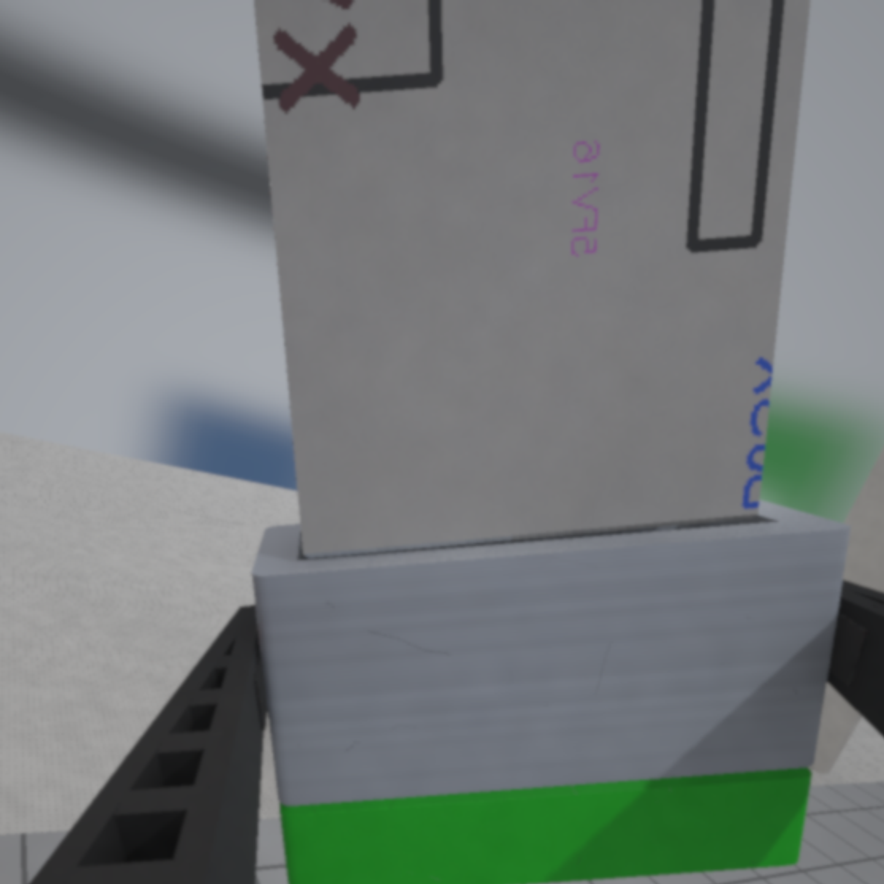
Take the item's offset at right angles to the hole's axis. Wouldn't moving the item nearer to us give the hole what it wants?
No
